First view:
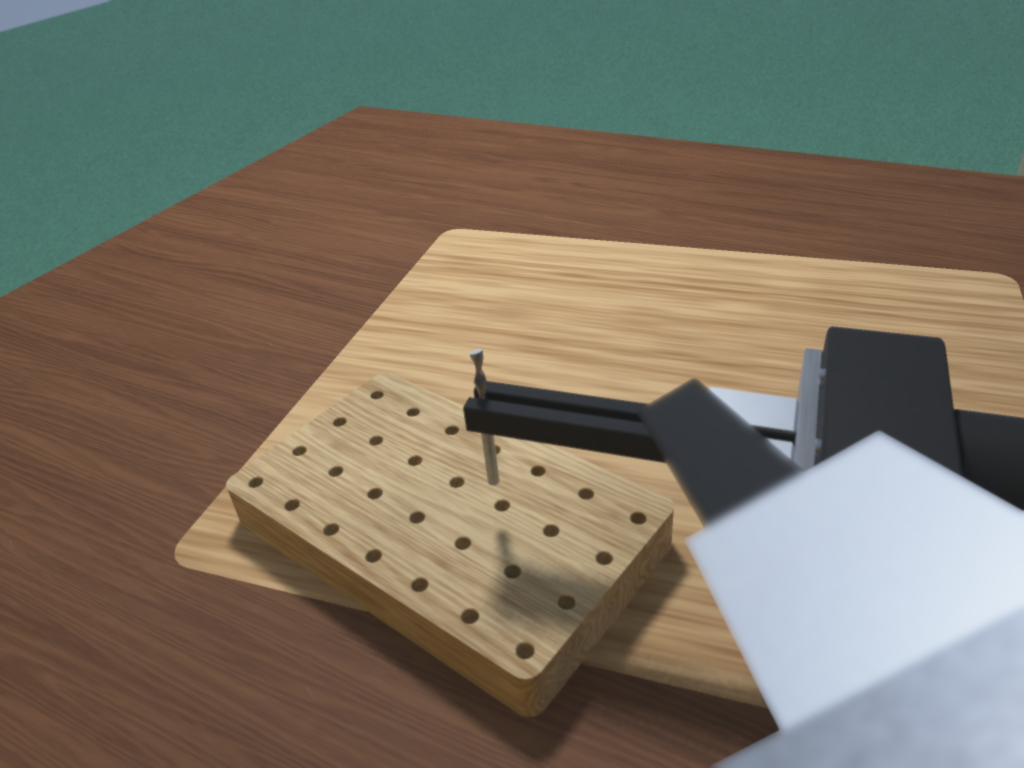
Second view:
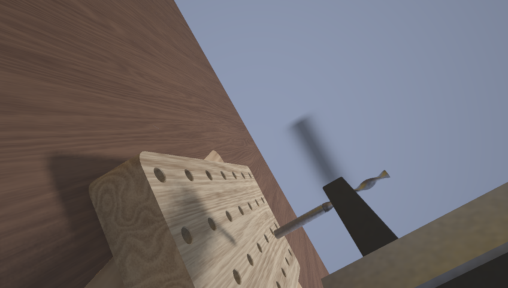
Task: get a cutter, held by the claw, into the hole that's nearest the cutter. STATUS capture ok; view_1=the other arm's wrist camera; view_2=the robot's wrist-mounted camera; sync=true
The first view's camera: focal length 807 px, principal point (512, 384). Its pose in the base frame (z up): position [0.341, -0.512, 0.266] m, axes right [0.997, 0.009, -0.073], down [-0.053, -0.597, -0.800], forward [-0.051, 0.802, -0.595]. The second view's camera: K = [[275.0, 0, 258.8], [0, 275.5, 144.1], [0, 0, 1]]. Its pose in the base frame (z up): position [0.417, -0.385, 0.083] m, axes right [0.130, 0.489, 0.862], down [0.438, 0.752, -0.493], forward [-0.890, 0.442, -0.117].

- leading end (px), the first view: (493, 482)
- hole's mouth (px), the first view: (502, 505)
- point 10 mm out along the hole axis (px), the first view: (500, 487)
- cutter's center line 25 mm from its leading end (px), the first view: (487, 433)
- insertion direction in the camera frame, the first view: [0.07, 0.80, 0.60]
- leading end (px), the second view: (275, 235)
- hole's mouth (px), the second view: (250, 259)
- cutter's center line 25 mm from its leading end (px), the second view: (319, 211)
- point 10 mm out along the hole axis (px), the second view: (267, 250)
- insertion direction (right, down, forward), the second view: [-0.86, 0.49, 0.12]
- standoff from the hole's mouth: 17.6 mm
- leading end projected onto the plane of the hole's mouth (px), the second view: (245, 251)
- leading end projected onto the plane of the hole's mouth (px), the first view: (497, 514)
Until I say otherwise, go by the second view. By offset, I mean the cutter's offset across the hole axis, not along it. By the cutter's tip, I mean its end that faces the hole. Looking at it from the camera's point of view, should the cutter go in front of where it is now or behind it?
behind
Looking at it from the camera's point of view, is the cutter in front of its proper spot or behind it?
front
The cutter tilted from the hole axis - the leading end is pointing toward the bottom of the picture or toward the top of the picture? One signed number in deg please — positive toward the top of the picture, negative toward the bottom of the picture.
-1
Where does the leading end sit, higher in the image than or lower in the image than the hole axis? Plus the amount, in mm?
higher, 4.7 mm
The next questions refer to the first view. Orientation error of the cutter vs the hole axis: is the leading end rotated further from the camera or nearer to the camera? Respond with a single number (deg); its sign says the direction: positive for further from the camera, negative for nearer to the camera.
1
